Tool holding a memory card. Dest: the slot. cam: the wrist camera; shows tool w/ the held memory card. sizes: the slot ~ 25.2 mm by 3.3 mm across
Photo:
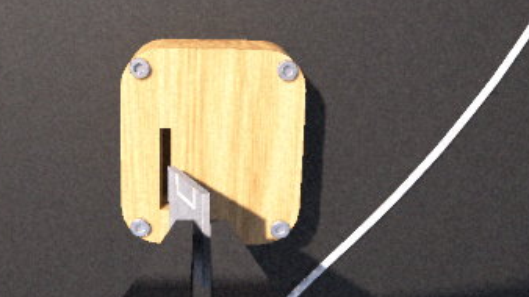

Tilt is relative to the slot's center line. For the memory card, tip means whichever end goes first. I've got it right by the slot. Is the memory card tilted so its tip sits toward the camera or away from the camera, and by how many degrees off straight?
Tip away from the camera, 9°
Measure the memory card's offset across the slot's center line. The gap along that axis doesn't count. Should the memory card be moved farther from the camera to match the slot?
No
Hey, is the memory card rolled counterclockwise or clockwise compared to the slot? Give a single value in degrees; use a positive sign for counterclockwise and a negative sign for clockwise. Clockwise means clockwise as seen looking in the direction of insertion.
+1
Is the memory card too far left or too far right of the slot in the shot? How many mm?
Right, 3.4 mm
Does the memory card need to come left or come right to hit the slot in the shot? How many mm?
Left, 3.4 mm
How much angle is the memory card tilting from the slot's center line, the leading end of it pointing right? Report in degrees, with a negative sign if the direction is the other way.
-16
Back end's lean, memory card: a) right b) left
a
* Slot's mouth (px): (165, 169)
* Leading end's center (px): (172, 207)
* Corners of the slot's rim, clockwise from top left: (159, 127), (171, 128), (171, 210), (159, 209)
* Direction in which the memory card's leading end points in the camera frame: [-0.30, 0.02, 0.95]
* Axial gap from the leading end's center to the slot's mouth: 6.3 mm
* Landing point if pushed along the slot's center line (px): (173, 199)
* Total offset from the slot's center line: 9.3 mm
